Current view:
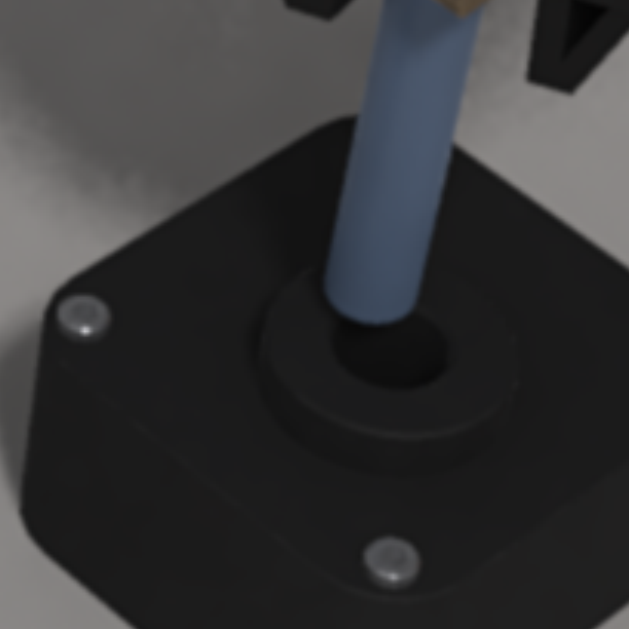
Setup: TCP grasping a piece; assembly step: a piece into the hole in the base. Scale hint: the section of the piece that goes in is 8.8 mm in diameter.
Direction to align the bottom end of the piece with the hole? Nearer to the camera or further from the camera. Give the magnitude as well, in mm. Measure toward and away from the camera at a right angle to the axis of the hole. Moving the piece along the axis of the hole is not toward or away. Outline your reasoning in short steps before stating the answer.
Bottom at (370, 288), hole at (392, 342)
Gap along the axis ≈ 2.9 mm
Pushed straight in, it lands at (365, 310)
Its miss has a component of 26.2 px further from the camera
Scale that way ≈ 7.28 px/mm
Offset = 26.2 / 7.28 = 3.6 mm
So: Nearer, 3.6 mm
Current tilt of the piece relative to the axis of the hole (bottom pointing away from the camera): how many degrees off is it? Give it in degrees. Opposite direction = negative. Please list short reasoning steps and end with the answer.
If it were straight, the piece would be seen about 47° from end-on
It's seen about 43° from end-on
Its tail end leans 47 - 43 = 4° nearer to the camera, so its bottom points further from the camera
So: +4
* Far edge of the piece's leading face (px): (377, 255)
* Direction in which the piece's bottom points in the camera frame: [-0.06, 0.66, 0.75]
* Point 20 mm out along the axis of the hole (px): (426, 188)
